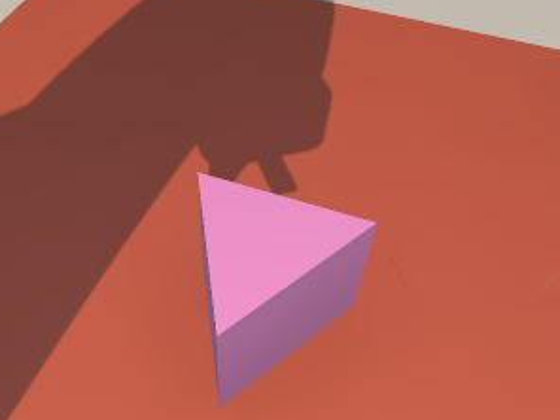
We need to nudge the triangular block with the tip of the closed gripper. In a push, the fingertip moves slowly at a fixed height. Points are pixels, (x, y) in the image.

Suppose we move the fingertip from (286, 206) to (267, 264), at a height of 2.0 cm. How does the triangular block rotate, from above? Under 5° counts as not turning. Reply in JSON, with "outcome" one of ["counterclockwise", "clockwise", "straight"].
{"outcome": "straight"}
